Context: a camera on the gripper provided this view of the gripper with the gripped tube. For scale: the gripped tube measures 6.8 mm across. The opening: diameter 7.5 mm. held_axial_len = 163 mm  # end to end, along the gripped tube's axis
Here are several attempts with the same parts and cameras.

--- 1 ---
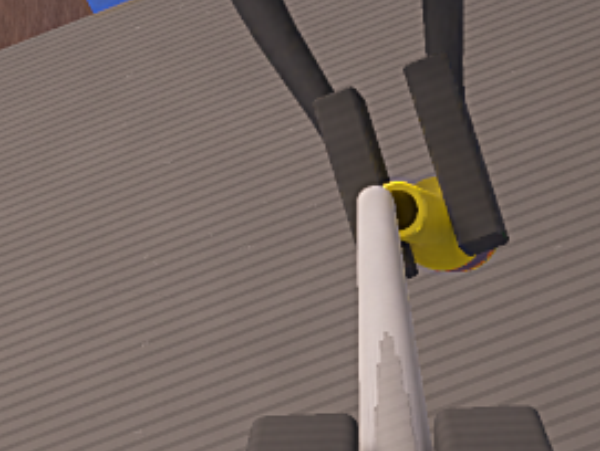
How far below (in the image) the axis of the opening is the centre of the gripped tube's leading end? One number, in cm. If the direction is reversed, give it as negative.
-0.1

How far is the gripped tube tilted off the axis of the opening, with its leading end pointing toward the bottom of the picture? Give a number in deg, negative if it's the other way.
-13

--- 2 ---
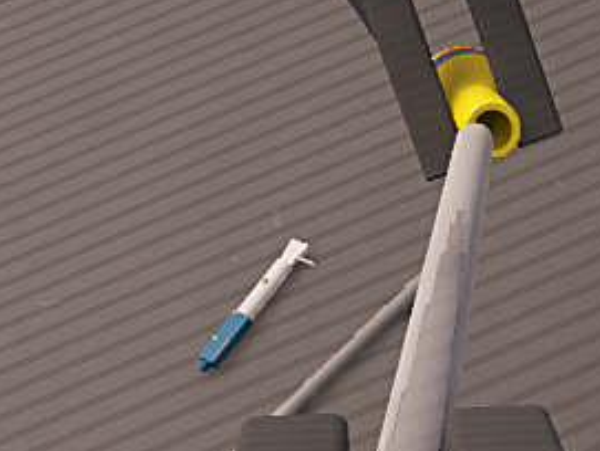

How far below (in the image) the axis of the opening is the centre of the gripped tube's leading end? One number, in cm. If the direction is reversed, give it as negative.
0.1

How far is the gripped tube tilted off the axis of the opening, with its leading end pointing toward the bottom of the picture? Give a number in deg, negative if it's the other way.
-5

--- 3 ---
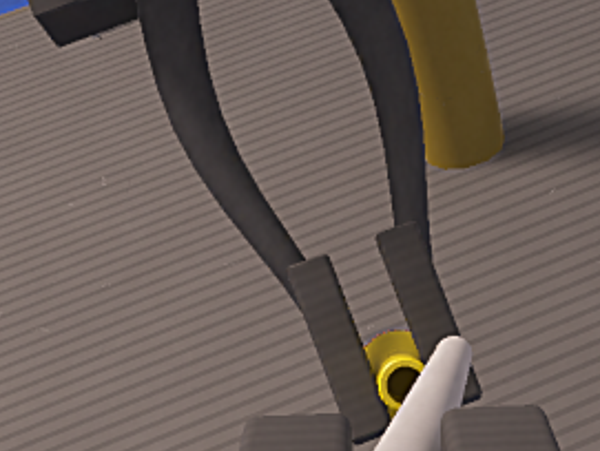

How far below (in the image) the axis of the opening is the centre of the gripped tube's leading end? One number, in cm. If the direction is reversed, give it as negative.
-0.6

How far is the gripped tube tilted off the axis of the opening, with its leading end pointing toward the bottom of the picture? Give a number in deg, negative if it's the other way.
-3

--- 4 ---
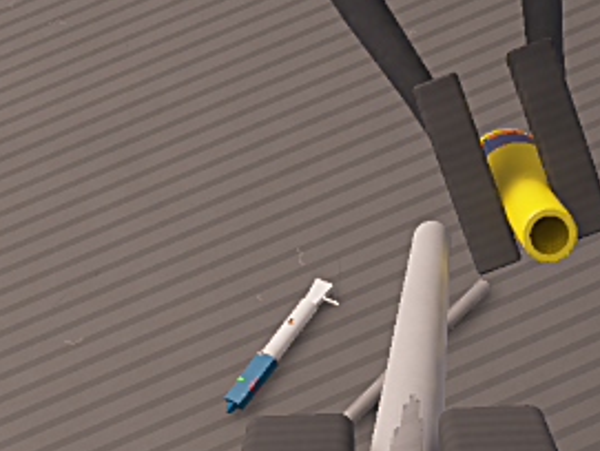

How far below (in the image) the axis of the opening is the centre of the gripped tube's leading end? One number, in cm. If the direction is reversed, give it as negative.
0.0

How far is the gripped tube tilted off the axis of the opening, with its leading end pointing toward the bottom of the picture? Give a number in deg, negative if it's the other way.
3

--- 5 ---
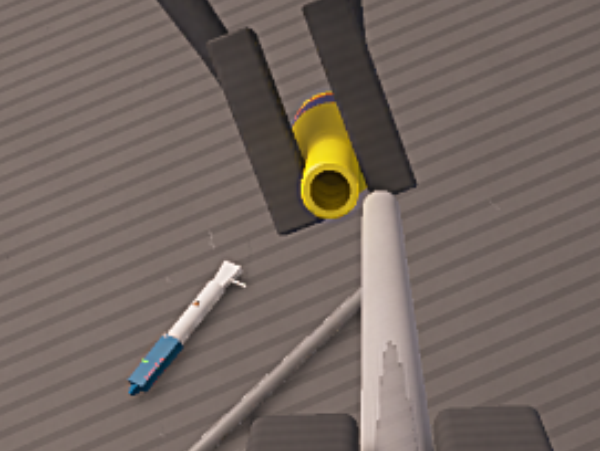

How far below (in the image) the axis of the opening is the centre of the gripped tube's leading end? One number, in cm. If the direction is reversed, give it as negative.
0.3

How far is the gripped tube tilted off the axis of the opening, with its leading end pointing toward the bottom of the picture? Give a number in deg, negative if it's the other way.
0

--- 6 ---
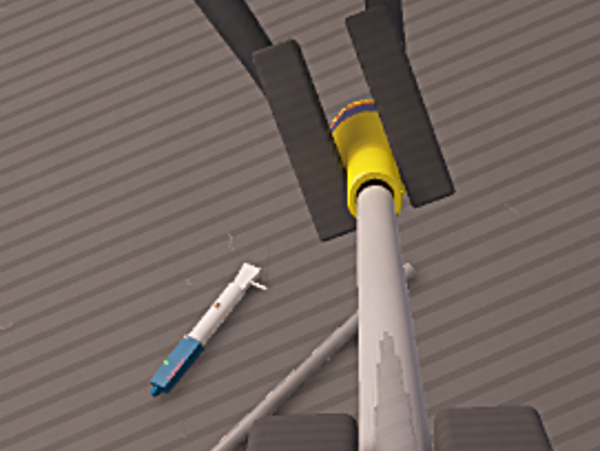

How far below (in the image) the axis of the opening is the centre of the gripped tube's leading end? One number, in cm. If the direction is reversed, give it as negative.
0.0

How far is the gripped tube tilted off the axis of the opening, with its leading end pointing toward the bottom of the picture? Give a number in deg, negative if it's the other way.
0
